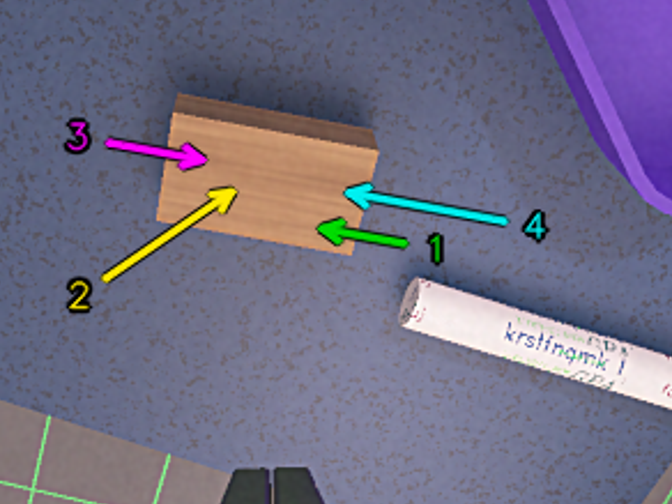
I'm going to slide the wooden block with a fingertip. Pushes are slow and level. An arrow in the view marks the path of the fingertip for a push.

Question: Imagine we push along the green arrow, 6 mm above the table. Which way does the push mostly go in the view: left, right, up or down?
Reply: left

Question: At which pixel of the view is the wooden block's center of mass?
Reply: (265, 174)

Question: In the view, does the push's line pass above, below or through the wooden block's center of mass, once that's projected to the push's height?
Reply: Below it

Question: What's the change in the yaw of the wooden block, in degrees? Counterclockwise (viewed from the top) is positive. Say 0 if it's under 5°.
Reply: -10
